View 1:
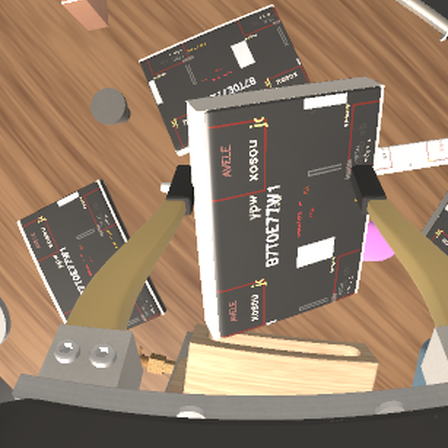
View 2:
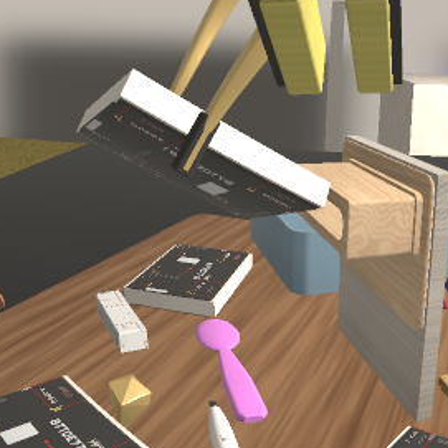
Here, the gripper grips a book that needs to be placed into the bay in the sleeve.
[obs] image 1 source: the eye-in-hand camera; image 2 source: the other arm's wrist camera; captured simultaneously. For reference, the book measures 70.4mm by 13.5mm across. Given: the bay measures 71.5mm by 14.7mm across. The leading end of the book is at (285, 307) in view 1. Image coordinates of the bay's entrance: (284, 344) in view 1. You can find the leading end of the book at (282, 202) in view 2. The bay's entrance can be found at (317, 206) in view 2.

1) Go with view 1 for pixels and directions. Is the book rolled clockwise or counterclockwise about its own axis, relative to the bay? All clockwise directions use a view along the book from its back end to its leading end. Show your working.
Across its leading end, its midline runs from (210, 330) to (351, 284)
Matched to the bay, that would run from (206, 306) to (363, 305)
So it's rolled about 24° counterclockwise
=> Counterclockwise

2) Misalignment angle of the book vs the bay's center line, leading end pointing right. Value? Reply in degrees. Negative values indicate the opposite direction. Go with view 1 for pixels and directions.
+5

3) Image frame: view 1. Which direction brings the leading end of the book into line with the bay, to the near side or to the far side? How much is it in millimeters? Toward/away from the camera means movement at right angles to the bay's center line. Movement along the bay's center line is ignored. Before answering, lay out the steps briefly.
View 1: leading end at (285, 307), bay at (284, 344)
View 2: leading end at (282, 202), bay at (317, 206)
Let g be the gap along the axis, d the offset away from view 1's camera, and s the offset to the right in view 1
s ≈ -2.4 mm
In view 1 it looks 16.5 mm out along the axis: 0.94 g + 0.33 d = 16.5
In view 2 it looks -2.7 mm across the axis (down is positive): 0.91 d - 0.41 s = -2.7
Solving: g = 19.0 mm, d = -4.0 mm
=> 4.0 mm to the far side

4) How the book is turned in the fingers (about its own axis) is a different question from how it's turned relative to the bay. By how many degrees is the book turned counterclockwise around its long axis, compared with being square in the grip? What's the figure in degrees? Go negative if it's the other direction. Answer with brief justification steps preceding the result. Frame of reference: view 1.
Across its leading end, its midline runs from (210, 330) to (351, 284)
Square in the fingers, that would run from (206, 306) to (363, 305)
So it's rolled about 24° counterclockwise
=> +24

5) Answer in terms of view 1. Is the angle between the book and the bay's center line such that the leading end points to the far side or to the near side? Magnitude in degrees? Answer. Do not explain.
30 deg to the far side

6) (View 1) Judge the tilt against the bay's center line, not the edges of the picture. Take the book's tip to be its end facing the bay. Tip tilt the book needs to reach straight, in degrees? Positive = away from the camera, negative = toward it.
-30°
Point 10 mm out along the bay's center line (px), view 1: (288, 324)
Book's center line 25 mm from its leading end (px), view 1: (287, 264)
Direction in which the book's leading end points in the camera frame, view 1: [0.00, 0.91, 0.41]
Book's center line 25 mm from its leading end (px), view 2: (240, 180)
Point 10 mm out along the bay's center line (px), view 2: (298, 207)
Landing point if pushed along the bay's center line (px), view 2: (319, 200)
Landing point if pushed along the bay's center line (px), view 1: (278, 346)
